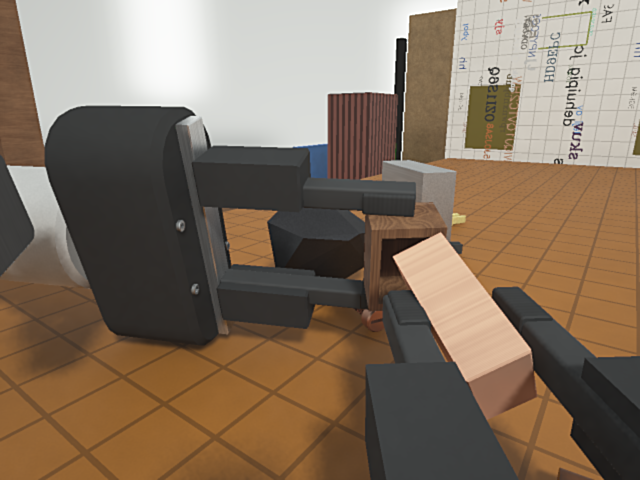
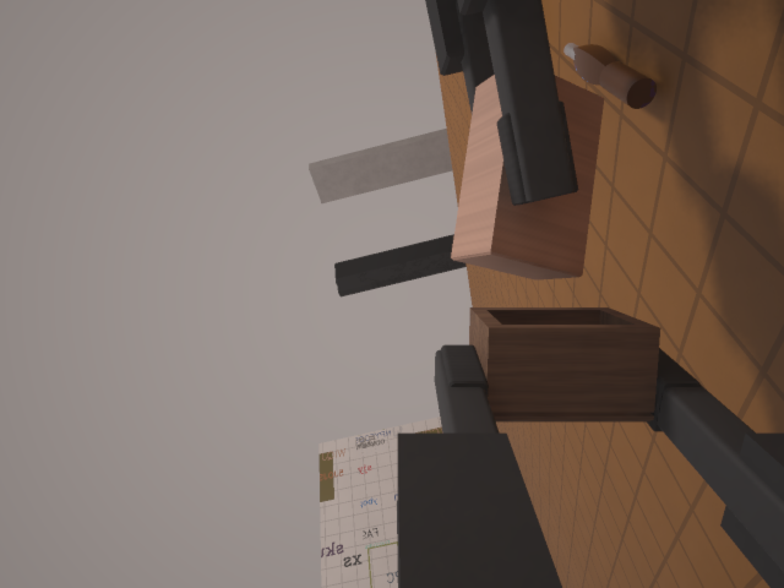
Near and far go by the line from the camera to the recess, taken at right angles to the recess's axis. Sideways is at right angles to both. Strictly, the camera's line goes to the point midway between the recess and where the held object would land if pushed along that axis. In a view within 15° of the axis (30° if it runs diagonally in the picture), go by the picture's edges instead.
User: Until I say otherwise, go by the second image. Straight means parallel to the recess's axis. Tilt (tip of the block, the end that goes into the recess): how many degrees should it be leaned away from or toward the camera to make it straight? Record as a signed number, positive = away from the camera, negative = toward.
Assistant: 15°

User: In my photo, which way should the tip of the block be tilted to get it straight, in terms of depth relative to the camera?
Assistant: Away from the camera

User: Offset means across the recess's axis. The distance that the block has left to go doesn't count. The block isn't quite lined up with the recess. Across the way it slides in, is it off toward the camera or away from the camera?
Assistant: away

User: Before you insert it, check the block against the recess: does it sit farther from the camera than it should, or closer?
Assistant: Farther

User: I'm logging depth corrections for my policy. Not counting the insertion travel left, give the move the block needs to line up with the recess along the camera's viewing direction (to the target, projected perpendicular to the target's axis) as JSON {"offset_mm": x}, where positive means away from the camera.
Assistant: {"offset_mm": -1.6}

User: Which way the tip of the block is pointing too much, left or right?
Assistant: It points too much to the left.

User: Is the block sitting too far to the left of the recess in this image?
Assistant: Yes
